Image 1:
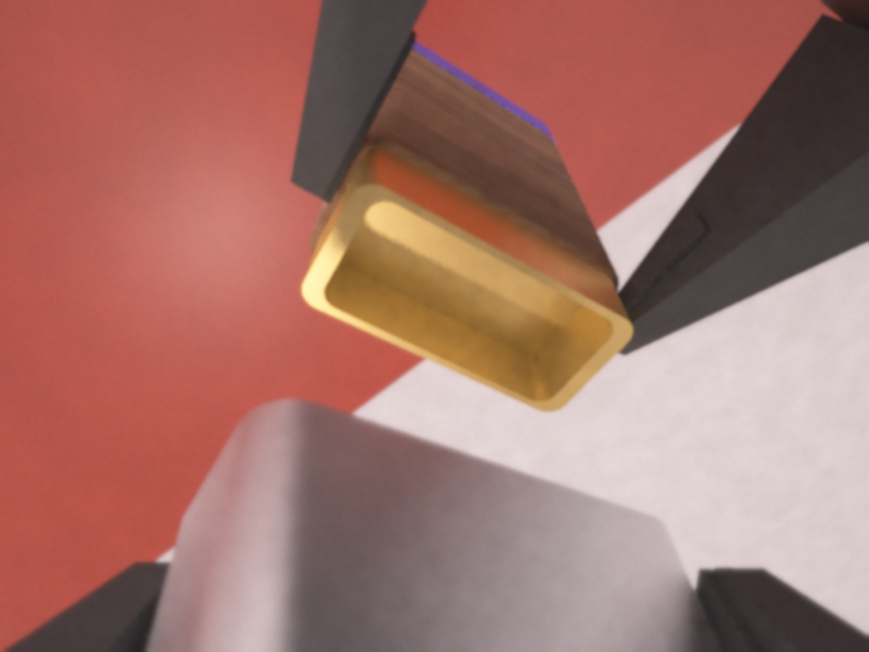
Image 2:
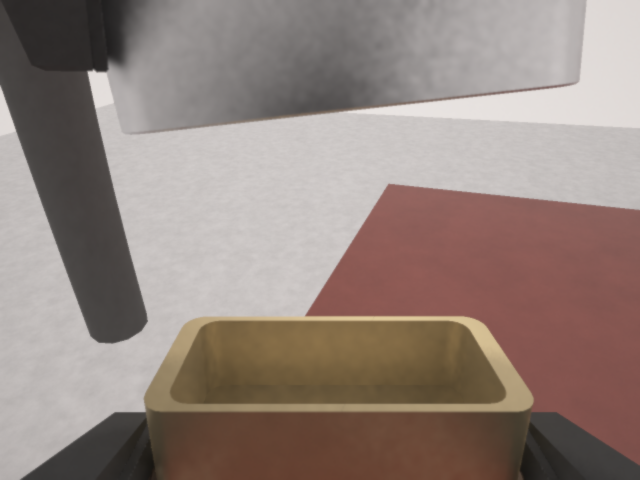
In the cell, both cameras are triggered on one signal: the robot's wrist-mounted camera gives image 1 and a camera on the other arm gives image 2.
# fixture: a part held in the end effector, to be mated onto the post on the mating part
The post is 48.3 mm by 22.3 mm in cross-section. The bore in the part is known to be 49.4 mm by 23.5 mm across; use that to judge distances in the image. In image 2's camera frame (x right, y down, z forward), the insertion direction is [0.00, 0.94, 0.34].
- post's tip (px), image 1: (471, 313)
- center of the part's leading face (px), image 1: (440, 533)
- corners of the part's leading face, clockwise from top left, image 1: (262, 381), (684, 524), (547, 624), (167, 542)
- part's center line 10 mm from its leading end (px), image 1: (450, 622)
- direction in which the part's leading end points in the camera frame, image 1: [-0.09, -0.62, 0.78]
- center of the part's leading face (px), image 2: (341, 104)
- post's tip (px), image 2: (336, 355)
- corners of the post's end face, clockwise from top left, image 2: (188, 316), (479, 316), (543, 411), (134, 411)
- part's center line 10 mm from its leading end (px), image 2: (334, 22)
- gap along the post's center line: 33.7 mm
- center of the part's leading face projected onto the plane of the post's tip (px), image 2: (338, 324)
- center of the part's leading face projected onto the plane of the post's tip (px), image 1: (439, 349)
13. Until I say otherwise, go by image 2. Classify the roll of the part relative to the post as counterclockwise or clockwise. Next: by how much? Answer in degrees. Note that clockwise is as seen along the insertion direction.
clockwise, 1 degree
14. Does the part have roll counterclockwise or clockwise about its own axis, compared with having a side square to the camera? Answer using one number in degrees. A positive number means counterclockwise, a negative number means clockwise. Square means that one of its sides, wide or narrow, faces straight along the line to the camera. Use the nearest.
1
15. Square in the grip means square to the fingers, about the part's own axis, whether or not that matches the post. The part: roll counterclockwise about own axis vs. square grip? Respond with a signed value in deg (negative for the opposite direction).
-31
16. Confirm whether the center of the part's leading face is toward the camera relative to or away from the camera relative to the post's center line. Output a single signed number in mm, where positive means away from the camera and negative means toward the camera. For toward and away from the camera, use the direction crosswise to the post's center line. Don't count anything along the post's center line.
8.5
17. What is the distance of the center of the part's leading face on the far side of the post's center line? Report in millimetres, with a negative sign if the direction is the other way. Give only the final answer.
8.5
